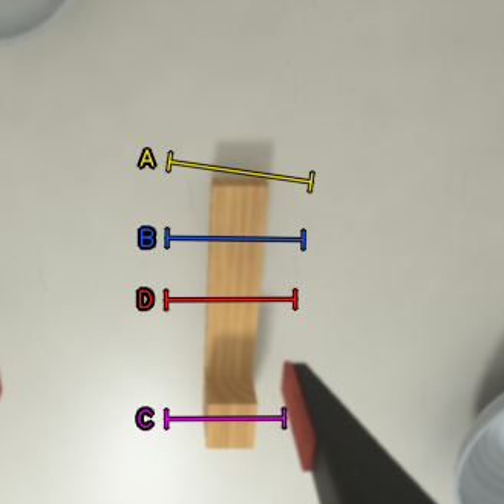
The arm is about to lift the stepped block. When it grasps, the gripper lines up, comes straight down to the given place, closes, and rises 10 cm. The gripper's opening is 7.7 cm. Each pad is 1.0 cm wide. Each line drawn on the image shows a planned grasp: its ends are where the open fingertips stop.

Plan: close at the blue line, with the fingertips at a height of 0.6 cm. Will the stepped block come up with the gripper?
Yes
